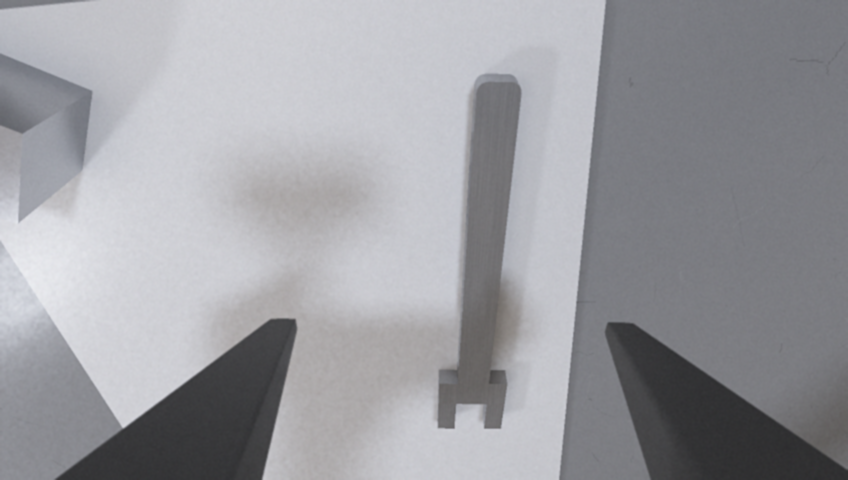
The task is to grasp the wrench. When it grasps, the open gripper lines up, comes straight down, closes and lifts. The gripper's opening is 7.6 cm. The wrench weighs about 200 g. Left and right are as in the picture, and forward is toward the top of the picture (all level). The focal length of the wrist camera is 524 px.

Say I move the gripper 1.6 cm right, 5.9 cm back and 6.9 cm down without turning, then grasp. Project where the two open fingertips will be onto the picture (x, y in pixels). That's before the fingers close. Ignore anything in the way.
(388, 312) and (570, 314)

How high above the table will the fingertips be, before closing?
1.2 cm

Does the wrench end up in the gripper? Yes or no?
No

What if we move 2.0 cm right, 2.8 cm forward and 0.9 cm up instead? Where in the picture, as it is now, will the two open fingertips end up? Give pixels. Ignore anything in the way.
(368, 253) and (745, 257)

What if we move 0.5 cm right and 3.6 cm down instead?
(336, 241) and (587, 244)

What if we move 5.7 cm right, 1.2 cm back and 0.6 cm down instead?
(520, 343) and (803, 346)
